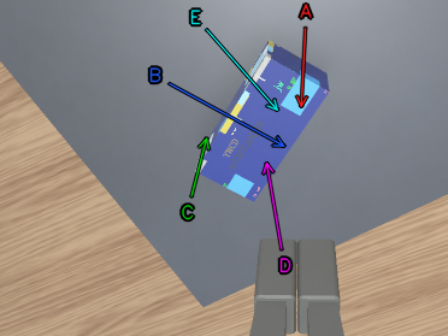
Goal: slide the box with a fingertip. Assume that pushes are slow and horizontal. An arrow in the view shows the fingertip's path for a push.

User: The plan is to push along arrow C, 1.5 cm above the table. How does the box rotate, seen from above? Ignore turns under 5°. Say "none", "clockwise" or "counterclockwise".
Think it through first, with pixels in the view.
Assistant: The push goes from [191, 196] to [206, 138].
In the view, it goes mostly up.
The center of mass is at [261, 122].
The push's line passes left of the center of mass.
Pushing up, left of the center of mass, turns it clockwise.
Answer: clockwise
